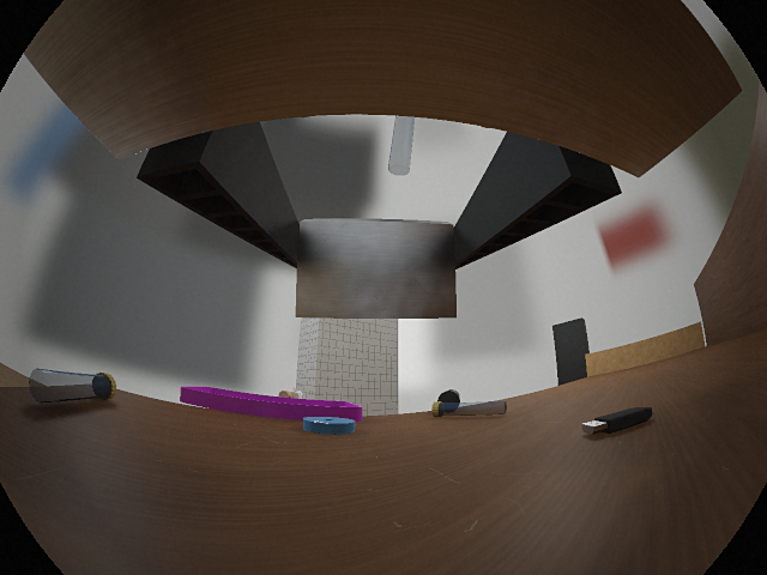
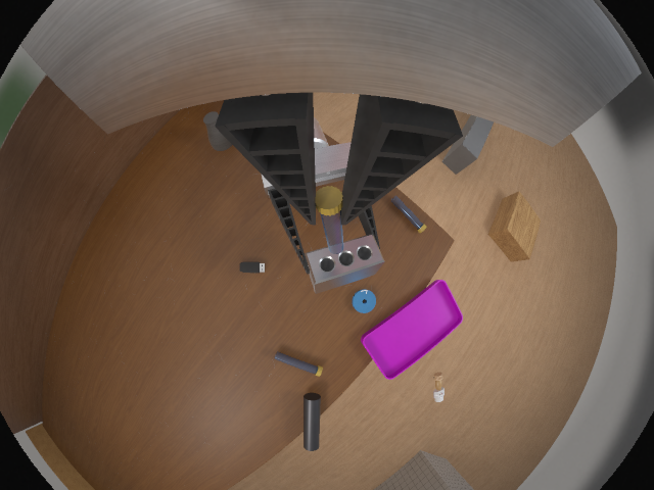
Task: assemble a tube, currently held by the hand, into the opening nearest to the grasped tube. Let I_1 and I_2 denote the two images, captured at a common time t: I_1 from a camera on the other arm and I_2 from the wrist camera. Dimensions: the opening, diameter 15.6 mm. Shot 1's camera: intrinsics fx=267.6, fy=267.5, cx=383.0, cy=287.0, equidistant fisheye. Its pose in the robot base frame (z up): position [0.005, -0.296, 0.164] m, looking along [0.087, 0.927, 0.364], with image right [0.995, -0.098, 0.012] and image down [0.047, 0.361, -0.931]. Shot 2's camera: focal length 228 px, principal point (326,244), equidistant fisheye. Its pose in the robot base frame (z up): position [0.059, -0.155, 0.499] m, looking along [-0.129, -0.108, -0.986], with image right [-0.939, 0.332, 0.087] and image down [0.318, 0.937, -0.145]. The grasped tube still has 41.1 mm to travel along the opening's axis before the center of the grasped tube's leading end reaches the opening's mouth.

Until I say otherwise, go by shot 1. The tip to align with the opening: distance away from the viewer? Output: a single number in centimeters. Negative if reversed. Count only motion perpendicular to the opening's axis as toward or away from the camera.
0.10

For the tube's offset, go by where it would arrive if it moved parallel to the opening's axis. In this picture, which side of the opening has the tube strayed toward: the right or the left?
It has strayed toward the left.

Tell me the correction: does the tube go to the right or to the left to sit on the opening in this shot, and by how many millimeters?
To the right, 7.2 millimeters

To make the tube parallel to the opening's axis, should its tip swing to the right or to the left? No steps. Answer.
Right

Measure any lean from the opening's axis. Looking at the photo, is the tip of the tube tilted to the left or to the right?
To the left.

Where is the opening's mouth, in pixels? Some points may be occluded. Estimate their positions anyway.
(411,230)

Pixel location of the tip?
(398,171)

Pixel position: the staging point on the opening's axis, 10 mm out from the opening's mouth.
(411,214)

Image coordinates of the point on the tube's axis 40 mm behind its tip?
(404,125)

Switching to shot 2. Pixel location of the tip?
(336,247)

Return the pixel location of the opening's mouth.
(327,264)

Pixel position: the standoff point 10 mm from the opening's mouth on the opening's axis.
(327,261)

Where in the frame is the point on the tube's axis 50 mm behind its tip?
(332,220)

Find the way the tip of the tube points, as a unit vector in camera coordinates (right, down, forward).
[0.10, 0.39, 0.91]

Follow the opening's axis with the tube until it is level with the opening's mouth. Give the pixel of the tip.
(333,262)

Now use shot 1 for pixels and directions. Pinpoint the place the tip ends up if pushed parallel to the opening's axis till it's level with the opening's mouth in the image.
(399,229)

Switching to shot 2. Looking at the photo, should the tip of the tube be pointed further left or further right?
It should be pointed further left.

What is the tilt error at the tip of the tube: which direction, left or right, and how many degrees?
Right, 7°
